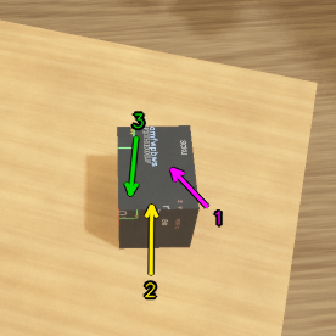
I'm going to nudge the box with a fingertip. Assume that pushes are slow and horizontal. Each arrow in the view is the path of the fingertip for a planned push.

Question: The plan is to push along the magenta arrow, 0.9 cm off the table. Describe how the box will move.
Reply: It slides, and turns counterclockwise by about 25° (seen from above).
